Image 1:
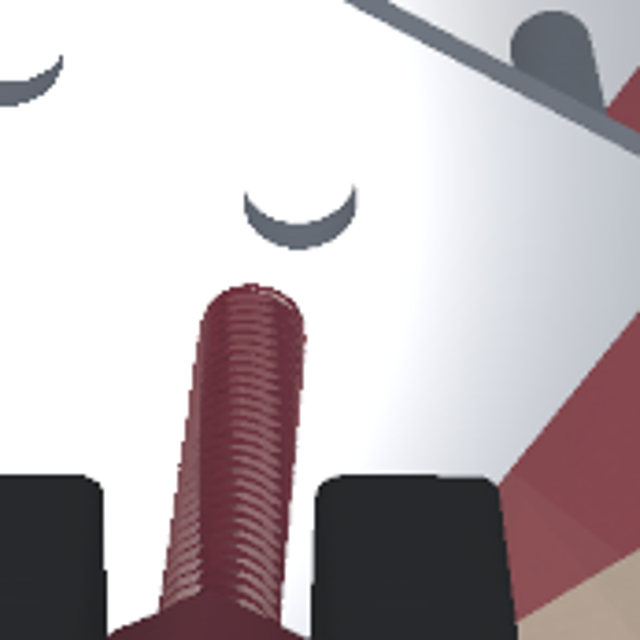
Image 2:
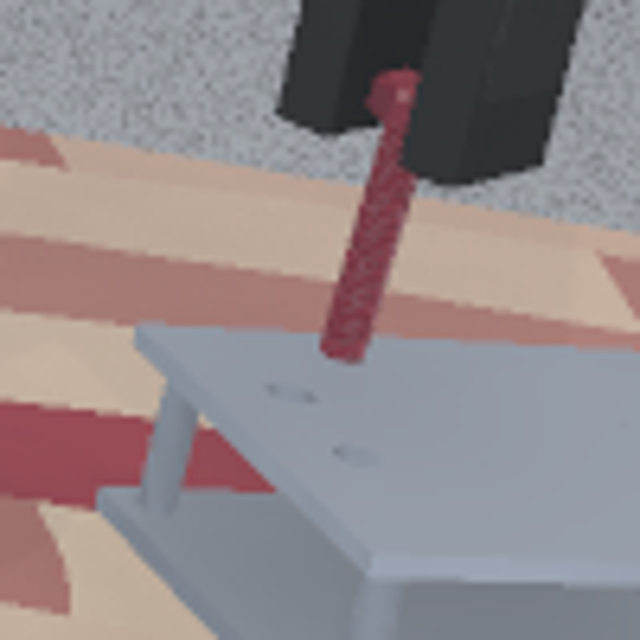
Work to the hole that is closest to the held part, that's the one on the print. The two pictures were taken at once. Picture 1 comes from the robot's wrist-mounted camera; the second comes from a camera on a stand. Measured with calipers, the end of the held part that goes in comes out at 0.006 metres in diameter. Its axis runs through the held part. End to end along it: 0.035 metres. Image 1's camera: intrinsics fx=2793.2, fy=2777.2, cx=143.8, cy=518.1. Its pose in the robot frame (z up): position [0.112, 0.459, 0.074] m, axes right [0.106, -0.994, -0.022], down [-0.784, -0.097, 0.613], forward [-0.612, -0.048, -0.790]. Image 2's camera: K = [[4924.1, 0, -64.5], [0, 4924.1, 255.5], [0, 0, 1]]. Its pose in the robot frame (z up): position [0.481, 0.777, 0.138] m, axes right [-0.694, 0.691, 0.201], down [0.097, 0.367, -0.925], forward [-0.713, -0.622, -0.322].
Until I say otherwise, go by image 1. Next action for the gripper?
Tilt the held part's back end 4° to the right and 2° away from the viewer, pivoting on its tip. Shift the held part 3 mm to the right and 5 mm toward the viewer. Then guide it straight in.
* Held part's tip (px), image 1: (253, 326)
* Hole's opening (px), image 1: (300, 201)
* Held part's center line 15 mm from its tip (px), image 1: (235, 481)
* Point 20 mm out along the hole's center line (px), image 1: (309, 410)
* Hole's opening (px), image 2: (291, 394)
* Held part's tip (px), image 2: (340, 352)
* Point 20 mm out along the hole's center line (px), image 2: (329, 239)
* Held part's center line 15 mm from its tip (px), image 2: (374, 241)
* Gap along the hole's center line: 6 mm
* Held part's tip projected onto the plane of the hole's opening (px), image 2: (330, 395)
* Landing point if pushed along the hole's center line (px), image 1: (252, 271)

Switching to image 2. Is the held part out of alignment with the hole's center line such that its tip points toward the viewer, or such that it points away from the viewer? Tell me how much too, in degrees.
4° away

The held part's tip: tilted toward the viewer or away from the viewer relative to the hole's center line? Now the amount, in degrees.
4° away
